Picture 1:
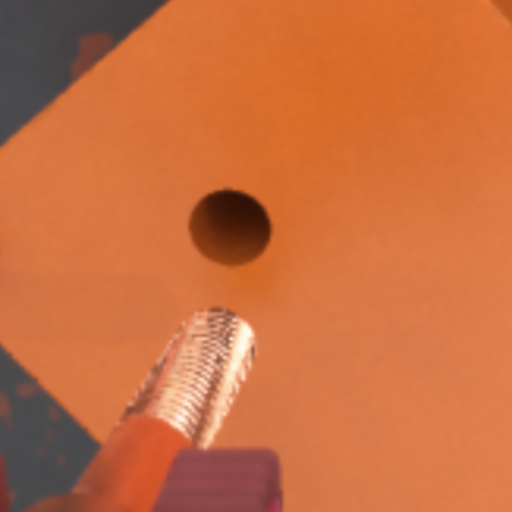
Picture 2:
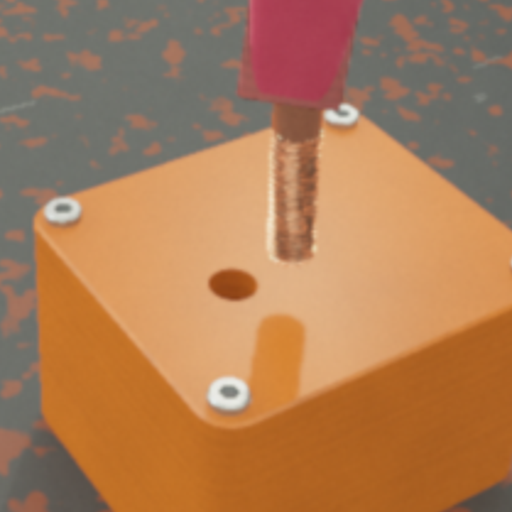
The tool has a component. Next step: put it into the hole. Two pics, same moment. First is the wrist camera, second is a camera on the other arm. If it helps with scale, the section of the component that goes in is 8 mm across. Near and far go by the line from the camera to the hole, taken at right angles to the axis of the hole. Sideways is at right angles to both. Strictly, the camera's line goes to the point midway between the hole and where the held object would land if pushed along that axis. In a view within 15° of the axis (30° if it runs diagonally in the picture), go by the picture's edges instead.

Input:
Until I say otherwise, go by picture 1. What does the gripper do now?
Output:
Move the component 4.4 mm to the left and 8.0 mm toward the viewer. Then push it straight in.
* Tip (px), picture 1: (217, 343)
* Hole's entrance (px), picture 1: (230, 228)
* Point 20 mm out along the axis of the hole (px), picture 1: (184, 305)
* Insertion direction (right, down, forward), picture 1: [0.00, -0.25, 0.97]
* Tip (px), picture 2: (290, 252)
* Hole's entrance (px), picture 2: (233, 284)
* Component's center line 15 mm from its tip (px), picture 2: (294, 179)
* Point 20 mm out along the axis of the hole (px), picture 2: (240, 190)
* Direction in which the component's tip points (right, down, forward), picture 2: [0.02, 0.79, 0.62]
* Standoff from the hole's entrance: 8.4 mm
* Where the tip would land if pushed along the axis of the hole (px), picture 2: (286, 290)
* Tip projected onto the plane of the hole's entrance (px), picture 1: (234, 309)
